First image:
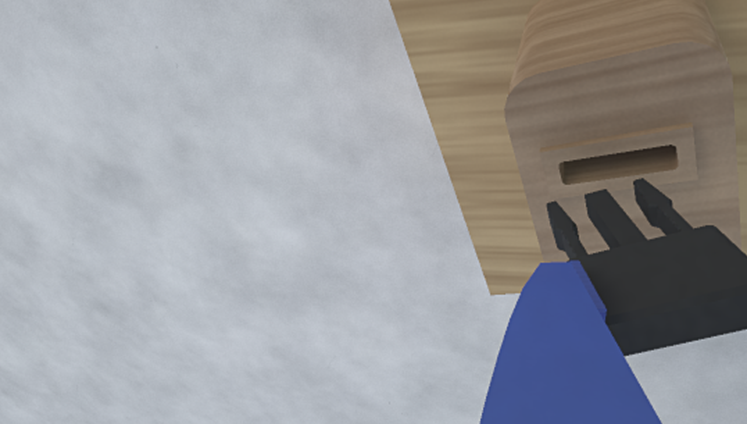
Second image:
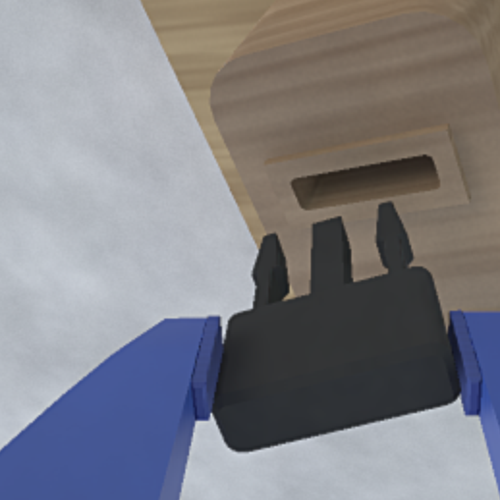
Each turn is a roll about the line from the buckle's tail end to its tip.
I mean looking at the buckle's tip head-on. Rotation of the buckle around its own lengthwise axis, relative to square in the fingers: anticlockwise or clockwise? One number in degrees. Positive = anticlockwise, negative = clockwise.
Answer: -15

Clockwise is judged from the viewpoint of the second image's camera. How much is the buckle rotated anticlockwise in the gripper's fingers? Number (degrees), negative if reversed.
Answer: 15

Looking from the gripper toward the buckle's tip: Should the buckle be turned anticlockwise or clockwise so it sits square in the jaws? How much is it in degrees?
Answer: clockwise, 15 degrees

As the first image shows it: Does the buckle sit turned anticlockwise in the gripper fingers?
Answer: yes
